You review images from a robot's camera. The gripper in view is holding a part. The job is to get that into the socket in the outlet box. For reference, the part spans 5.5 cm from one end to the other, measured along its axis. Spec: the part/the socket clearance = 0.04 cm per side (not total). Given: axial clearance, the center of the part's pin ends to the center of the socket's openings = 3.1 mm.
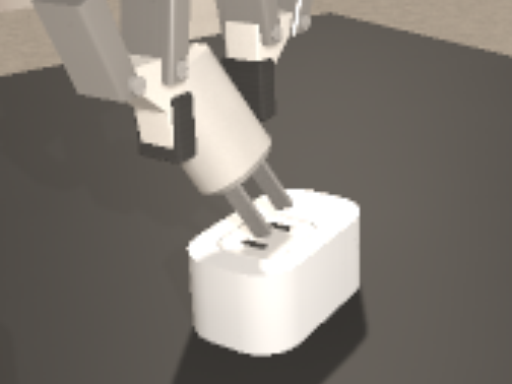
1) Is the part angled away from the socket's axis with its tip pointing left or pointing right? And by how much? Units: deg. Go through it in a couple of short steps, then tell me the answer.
Tip at (275, 221)
30 mm back along its center line: (216, 137)
If it were straight, that would be at (272, 122)
The difference has a component of 55.8 px left
At about 3.65 px/mm, that's 55.8 / 3.65 = 15.3 mm
Its rear end leans asin(15.3 / 30) = 31° that way, so its tip points right
Answer: right, 31 deg
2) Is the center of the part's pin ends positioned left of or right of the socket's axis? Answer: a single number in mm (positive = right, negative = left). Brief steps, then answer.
Tip at (275, 221), socket at (267, 235)
Gap along the axis ≈ 3.1 mm
Pushed straight in, it lands at (276, 231)
Its miss has a component of 8.9 px right
Scale that way ≈ 3.51 px/mm
Offset = 8.9 / 3.51 = 2.5 mm
Answer: 2.5
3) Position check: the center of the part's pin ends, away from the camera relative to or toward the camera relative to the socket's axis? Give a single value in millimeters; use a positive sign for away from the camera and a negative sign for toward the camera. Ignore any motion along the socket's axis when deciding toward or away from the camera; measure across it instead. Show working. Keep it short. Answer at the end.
Tip at (275, 221), socket at (267, 235)
Gap along the axis ≈ 3.1 mm
Pushed straight in, it lands at (276, 231)
Its miss has a component of 3.3 px away from the camera
Scale that way ≈ 1.57 px/mm
Offset = 3.3 / 1.57 = 2.1 mm
Answer: 2.1
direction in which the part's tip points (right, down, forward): [0.53, 0.80, 0.28]
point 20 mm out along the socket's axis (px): (264, 170)
